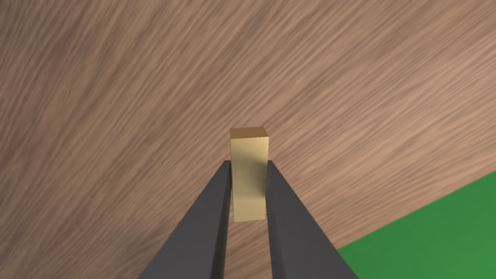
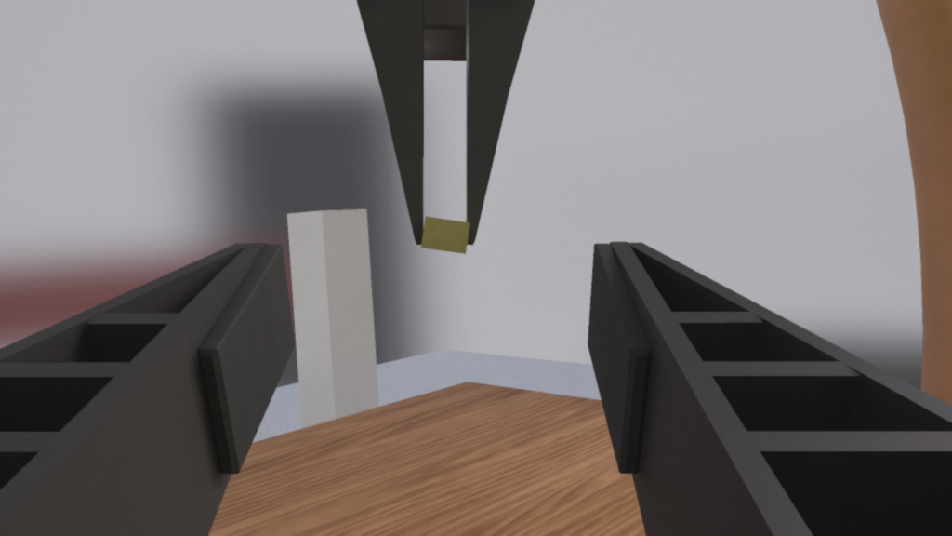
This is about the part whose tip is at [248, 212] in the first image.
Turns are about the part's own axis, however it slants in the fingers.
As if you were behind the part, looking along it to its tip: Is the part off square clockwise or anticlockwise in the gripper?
Anticlockwise

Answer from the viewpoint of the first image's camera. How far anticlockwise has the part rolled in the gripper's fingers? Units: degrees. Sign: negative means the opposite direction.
8

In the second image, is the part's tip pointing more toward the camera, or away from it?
Toward

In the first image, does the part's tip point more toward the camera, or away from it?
Away

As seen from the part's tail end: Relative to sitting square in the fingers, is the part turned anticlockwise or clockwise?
Anticlockwise
